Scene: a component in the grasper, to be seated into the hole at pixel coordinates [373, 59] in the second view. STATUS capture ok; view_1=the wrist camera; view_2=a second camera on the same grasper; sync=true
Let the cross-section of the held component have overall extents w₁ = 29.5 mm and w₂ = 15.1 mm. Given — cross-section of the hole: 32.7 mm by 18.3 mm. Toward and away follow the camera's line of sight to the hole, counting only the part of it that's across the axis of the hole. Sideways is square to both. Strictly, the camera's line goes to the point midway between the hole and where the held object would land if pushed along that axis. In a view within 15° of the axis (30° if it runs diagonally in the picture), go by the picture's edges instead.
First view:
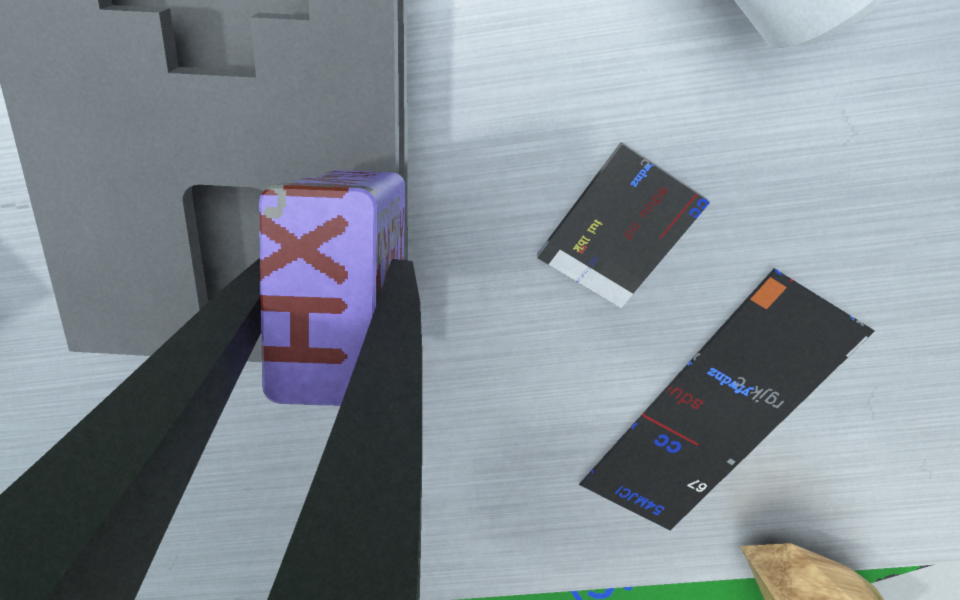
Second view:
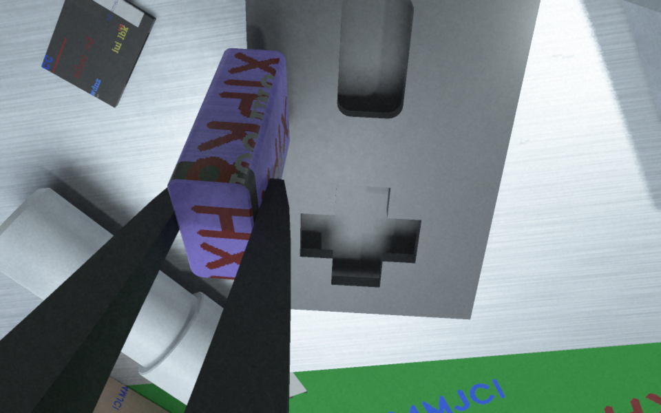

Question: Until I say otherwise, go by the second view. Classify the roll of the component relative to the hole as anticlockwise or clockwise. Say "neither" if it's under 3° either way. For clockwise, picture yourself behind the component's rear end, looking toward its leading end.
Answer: neither
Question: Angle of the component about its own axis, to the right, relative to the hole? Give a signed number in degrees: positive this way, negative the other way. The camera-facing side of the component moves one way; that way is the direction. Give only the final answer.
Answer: -0.2
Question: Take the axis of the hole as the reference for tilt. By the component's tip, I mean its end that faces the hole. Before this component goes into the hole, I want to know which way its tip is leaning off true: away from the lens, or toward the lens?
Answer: Toward the lens
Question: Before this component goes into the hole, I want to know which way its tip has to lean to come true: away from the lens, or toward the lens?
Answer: Away from the lens
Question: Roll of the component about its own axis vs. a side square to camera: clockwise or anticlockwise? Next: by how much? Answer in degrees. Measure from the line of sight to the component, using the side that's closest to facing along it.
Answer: Anticlockwise, 18.2°
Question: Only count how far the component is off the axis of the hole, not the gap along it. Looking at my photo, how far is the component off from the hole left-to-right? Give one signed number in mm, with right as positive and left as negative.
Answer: -27.0 mm
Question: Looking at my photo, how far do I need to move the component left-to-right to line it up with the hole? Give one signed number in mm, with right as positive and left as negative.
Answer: +27.0 mm
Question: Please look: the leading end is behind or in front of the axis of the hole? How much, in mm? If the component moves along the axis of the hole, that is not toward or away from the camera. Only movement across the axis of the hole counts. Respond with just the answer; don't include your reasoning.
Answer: Behind, 14.3 mm
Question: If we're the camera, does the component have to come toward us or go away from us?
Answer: toward us
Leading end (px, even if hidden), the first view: (363, 249)
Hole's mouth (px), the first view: (235, 259)
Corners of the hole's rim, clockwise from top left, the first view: (179, 183), (272, 188), (285, 329), (201, 324)
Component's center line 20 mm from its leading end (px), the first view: (347, 267)
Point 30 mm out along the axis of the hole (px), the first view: (180, 336)
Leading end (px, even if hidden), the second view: (259, 100)
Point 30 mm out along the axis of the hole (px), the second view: (378, 93)
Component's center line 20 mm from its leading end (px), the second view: (243, 151)
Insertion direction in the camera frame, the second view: [0.04, -0.48, 0.87]
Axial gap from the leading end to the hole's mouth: 11.0 mm
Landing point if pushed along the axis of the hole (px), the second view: (265, 87)
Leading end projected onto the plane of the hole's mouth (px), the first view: (373, 226)
